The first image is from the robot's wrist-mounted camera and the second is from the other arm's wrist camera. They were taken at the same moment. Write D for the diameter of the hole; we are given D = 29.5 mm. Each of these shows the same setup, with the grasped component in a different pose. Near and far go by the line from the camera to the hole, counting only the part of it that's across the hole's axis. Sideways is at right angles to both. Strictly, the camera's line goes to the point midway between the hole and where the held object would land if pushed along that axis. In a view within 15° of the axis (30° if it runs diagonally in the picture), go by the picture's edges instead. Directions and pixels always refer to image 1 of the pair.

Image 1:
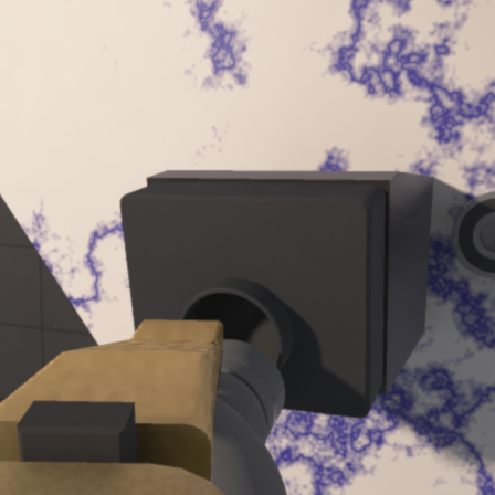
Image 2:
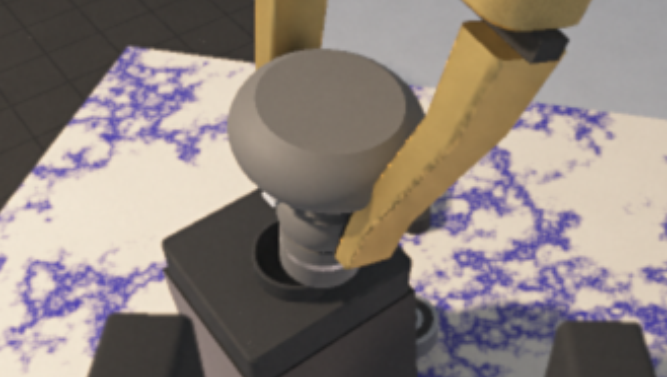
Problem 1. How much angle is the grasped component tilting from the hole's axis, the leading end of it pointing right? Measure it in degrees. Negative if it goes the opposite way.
-2

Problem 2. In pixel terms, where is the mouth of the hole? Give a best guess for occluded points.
(228,342)

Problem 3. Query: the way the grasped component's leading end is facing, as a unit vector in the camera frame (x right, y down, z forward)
[0.26, -0.31, 0.91]

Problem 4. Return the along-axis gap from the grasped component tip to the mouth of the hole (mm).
5.9 mm

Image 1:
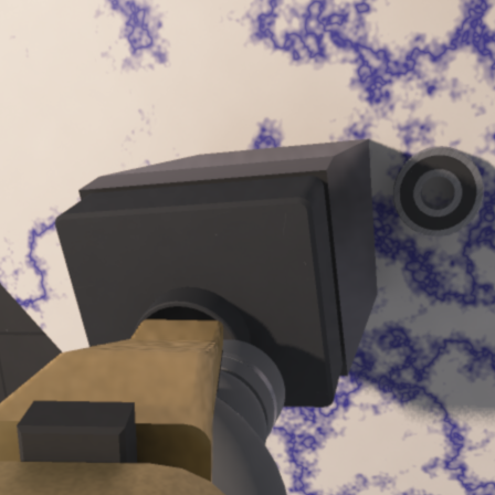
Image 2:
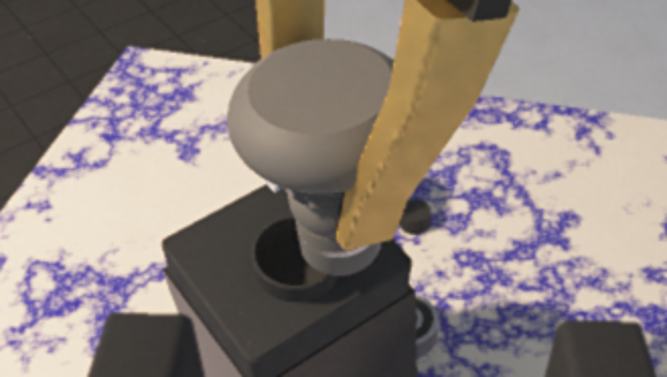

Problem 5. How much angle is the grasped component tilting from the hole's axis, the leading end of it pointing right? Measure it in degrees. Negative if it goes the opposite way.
6

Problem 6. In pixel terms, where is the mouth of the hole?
(186,353)

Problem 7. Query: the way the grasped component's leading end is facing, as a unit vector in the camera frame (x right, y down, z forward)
[0.26, -0.31, 0.91]

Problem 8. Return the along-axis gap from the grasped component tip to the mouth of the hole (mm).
2.7 mm

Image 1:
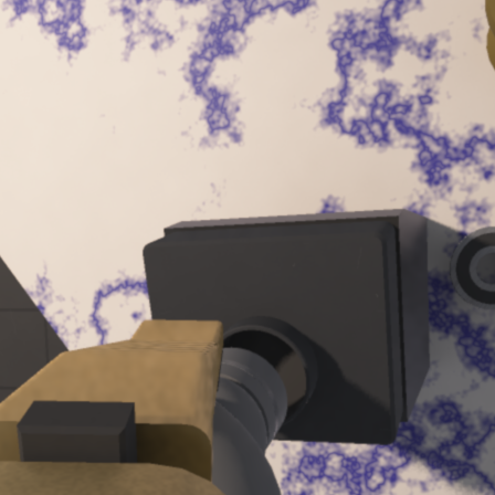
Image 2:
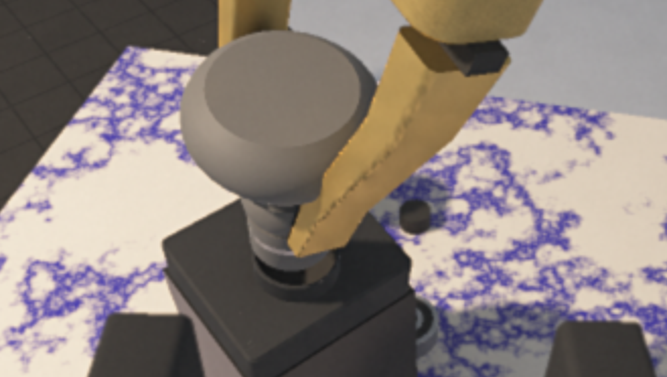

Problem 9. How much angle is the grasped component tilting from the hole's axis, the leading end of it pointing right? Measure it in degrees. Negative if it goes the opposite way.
0

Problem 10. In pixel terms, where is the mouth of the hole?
(256,378)

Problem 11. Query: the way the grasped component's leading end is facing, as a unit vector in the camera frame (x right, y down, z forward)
[0.29, -0.28, 0.92]

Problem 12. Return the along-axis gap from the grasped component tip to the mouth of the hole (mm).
10.8 mm

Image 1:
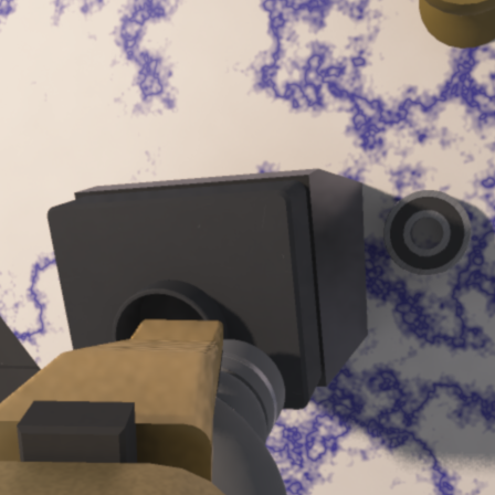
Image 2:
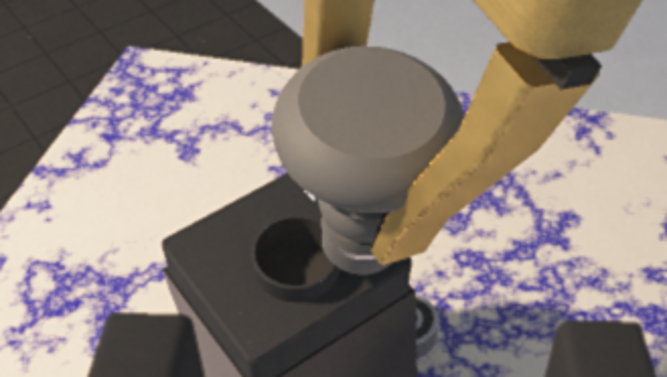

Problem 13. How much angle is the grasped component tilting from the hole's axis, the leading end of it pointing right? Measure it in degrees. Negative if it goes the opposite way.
0

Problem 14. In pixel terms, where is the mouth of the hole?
(163,343)

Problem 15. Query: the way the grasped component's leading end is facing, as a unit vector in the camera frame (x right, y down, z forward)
[0.26, -0.31, 0.91]

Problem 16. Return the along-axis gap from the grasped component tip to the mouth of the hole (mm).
2.3 mm

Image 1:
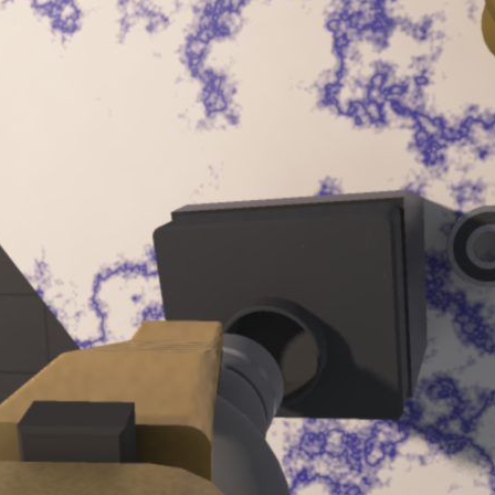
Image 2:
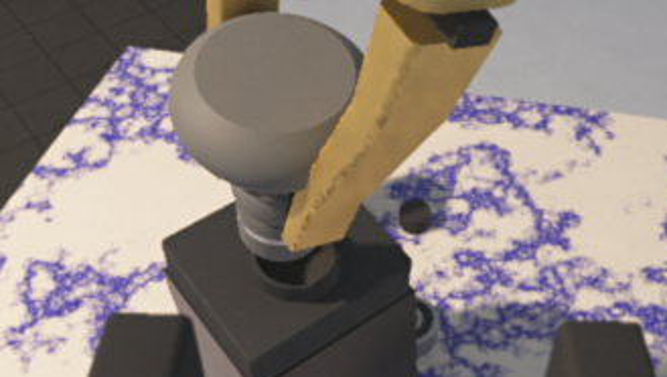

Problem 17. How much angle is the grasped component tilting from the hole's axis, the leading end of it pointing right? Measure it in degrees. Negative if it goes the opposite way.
-1

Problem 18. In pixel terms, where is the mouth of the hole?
(267,358)

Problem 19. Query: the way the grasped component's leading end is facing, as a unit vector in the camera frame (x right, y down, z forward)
[0.25, -0.33, 0.91]

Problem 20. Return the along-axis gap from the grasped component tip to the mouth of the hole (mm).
18.0 mm

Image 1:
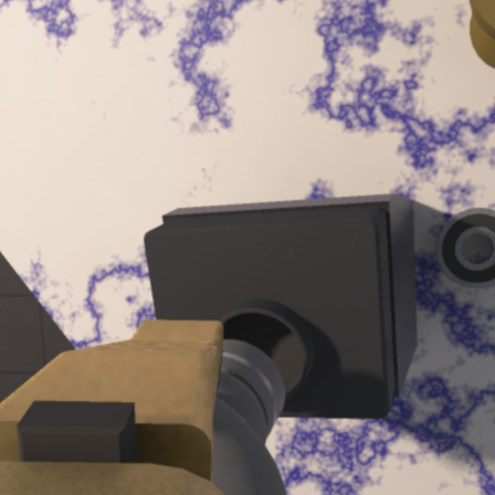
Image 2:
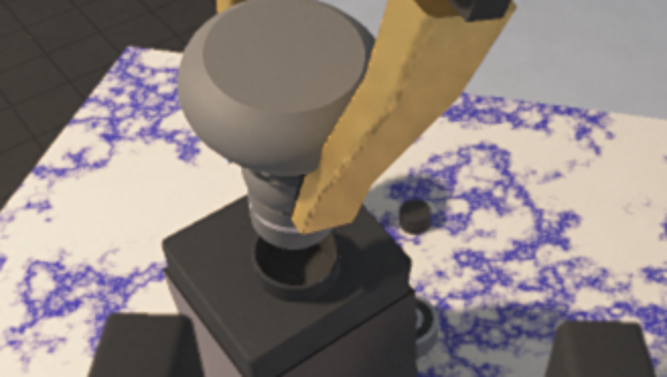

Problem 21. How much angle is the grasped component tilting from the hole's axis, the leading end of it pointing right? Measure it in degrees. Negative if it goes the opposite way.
0

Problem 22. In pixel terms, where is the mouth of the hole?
(256,358)

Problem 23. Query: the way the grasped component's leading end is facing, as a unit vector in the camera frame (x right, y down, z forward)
[0.26, -0.31, 0.91]

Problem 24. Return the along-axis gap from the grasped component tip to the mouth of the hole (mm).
21.2 mm
